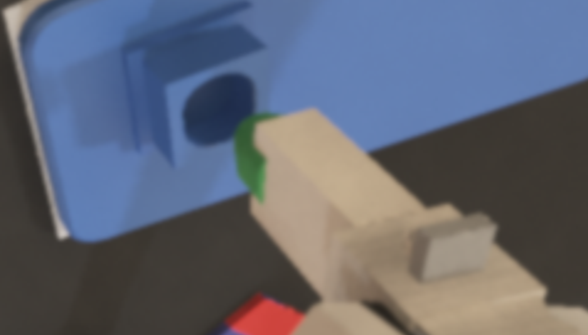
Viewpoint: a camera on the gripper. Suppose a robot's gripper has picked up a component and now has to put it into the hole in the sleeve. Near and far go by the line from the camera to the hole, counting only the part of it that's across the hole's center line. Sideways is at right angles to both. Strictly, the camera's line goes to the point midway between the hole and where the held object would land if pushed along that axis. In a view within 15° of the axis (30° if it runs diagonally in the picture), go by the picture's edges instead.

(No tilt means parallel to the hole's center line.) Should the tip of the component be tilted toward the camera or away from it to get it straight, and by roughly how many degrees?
Toward the camera, 2.5°
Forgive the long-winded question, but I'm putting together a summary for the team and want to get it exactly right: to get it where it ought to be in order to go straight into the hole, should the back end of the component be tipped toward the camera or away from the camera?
Away
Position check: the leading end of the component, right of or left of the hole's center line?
right
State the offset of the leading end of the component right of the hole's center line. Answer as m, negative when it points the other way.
+0.0012
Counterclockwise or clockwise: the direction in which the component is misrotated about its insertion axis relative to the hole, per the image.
clockwise
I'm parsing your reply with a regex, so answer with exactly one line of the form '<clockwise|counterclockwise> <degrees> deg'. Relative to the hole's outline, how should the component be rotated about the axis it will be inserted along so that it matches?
counterclockwise 4.7 deg
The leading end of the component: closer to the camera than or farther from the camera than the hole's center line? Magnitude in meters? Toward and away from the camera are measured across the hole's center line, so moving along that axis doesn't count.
closer, 0.0015 m
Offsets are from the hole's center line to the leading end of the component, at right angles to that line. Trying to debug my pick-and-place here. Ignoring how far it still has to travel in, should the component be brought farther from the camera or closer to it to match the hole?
Farther
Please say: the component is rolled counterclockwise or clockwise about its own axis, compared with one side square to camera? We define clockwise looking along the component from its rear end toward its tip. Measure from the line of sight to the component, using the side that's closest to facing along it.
clockwise
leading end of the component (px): x=256, y=136
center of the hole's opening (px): x=219, y=112
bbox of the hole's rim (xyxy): [183, 74, 255, 147]
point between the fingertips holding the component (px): x=415, y=332
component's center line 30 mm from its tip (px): x=398, y=285
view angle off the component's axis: 45.3 degrees
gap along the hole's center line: 0.0092 m
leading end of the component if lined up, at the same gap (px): x=253, y=147
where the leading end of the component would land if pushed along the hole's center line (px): x=221, y=100
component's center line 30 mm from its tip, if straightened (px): x=407, y=288
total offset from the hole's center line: 0.0019 m
